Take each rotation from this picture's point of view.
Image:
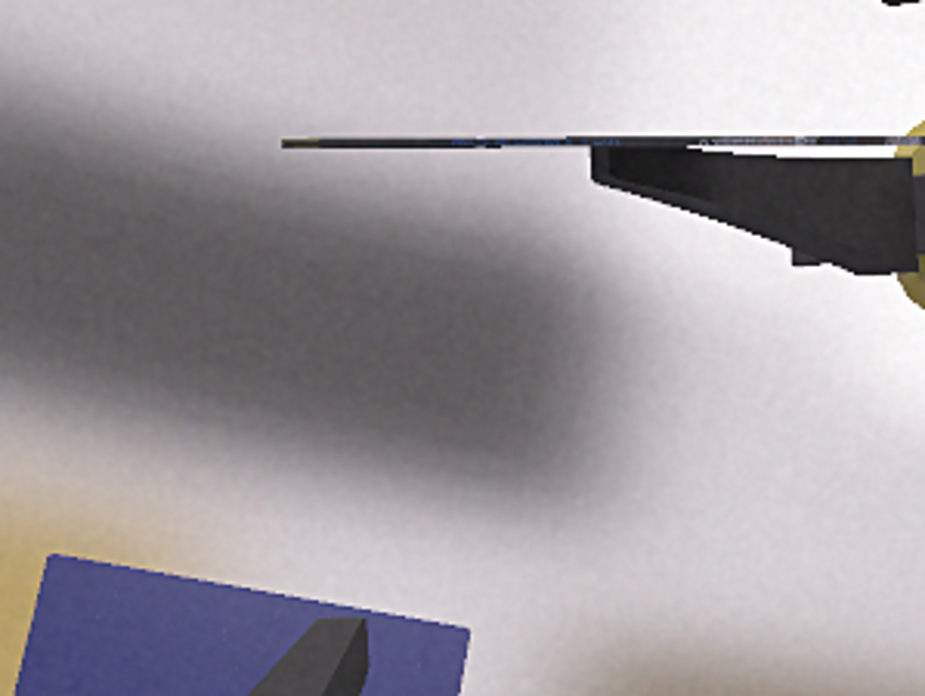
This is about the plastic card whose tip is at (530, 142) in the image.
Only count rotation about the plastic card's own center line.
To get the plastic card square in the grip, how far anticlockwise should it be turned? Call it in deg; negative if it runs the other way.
7
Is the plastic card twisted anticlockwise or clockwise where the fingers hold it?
Clockwise
